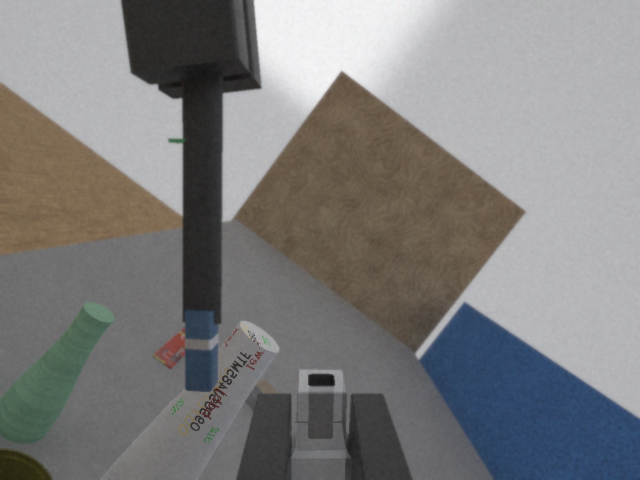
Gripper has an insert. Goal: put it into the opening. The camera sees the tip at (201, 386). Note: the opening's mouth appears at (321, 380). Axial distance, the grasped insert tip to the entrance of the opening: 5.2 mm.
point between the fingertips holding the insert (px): (202, 81)
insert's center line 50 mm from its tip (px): (202, 159)
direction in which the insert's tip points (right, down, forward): [-0.03, 0.99, 0.11]
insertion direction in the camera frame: [-0.02, 0.98, 0.18]
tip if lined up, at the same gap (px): (321, 360)
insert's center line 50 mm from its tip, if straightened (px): (194, 158)
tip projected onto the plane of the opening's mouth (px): (202, 407)
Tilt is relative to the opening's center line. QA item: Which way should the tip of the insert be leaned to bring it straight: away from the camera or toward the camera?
The tip should be leaned 4.4° away from the camera.
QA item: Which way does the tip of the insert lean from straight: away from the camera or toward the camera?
The tip leans 4.4° toward the camera.
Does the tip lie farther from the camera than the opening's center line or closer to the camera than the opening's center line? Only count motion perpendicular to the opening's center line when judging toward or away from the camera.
closer
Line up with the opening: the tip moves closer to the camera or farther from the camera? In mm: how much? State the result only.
farther, 10.6 mm
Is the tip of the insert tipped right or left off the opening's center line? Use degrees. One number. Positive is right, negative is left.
-1.1
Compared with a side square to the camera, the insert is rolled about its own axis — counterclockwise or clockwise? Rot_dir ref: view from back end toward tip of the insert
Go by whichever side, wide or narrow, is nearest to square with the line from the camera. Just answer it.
clockwise
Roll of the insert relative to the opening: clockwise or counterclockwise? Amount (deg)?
clockwise, 6.2°
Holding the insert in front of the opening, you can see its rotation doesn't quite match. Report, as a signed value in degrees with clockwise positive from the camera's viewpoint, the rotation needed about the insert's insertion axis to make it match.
-6.2 degrees
